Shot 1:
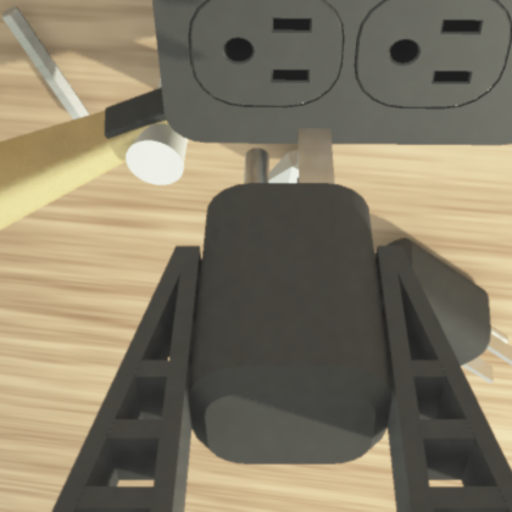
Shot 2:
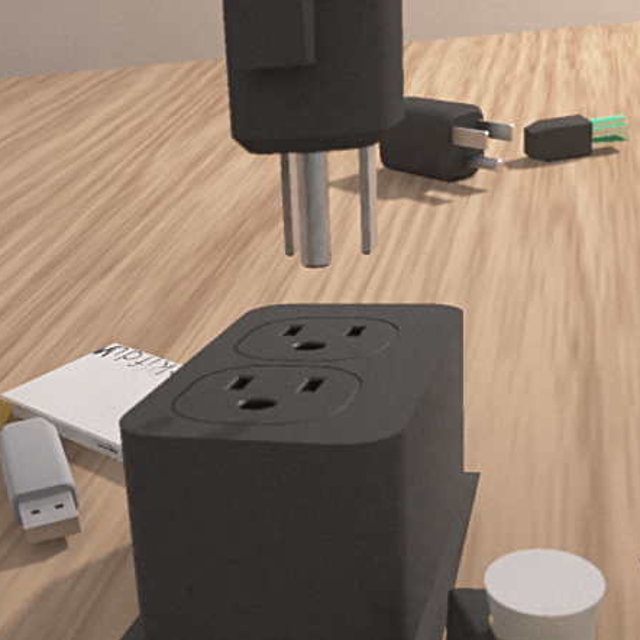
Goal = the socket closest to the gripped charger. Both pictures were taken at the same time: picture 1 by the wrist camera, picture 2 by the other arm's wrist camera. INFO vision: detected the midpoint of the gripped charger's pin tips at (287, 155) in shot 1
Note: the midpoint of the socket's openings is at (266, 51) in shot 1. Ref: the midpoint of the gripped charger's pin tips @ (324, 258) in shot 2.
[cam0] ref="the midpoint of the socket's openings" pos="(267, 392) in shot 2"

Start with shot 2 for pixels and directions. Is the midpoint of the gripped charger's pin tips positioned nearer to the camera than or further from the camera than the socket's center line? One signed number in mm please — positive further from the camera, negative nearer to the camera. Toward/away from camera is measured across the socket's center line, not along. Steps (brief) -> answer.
Shot 2: tip at (324, 258), socket at (267, 392)
Shot 1: tip at (287, 155), socket at (266, 51)
Let g be the gap along the axis, d the offset away from shot 2's camera, and s the offset to the right in shot 2
s ≈ 10.6 mm
In shot 2 it looks 21.1 mm out along the axis: 0.95 g + 0.3 d - 0.01 s = 21.1
In shot 1 it looks 4.5 mm across the axis (right is positive): 0.96 d + 0.29 s = 4.5
Solving: g = 21.9 mm, d = 1.5 mm
=> 1.5

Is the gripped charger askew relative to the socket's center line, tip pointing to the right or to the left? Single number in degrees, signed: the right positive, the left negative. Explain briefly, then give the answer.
Tip at (324, 258)
30 mm back along its center line: (316, 63)
If it were straight, that would be at (316, 63)
The difference has a component of 0.0 px to the right
At about 6.61 px/mm, that's 0.0 / 6.61 = 0.0 mm
Its rear end leans asin(0.0 / 30) = 0° that way
=> 0

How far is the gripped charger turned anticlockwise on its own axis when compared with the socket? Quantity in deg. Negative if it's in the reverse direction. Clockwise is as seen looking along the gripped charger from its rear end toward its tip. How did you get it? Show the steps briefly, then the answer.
Across its tip, its midline runs from (282, 259) to (368, 257)
Matched to the socket, that would run from (282, 258) to (368, 257)
So it's rolled about 1° anticlockwise
=> 1

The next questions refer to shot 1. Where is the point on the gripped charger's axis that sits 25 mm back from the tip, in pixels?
(288, 251)

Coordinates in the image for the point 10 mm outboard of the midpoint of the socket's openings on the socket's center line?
(265, 79)

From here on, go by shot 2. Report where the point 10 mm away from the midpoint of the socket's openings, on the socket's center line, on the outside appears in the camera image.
(263, 334)

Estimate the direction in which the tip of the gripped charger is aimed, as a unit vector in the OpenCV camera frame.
[0.09, 0.94, 0.33]

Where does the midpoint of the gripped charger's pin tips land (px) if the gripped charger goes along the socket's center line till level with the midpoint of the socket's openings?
(330, 386)

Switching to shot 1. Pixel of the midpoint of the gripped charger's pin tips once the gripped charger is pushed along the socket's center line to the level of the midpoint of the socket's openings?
(286, 88)

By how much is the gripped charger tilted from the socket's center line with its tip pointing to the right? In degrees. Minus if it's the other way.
0

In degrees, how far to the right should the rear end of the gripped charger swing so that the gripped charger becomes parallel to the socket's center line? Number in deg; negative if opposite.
0
